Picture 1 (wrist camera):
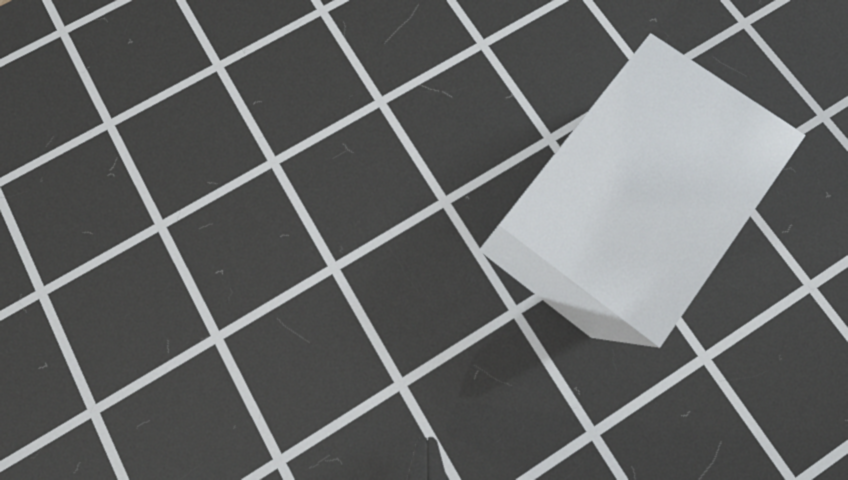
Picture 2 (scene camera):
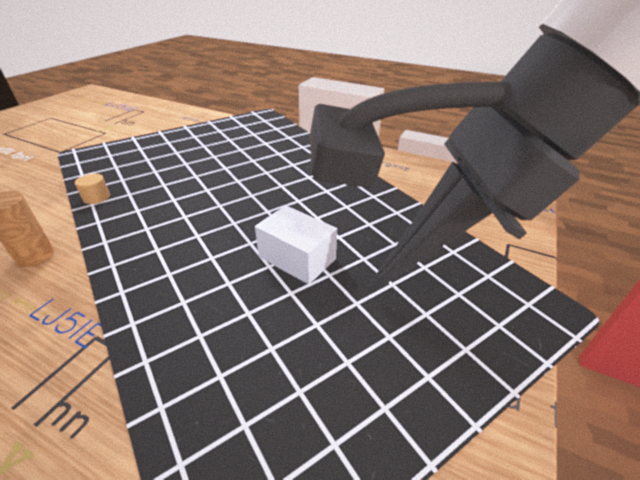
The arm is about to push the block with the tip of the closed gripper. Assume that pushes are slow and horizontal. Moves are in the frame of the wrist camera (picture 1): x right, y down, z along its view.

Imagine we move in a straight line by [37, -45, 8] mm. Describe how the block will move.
It slides along with almost no turn.
